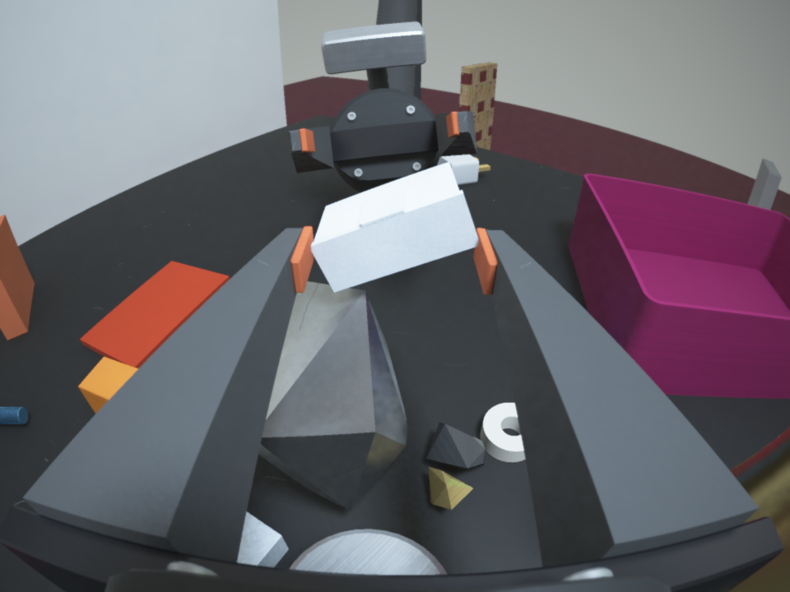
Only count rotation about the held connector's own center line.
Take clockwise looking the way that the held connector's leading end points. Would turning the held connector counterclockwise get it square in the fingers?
no
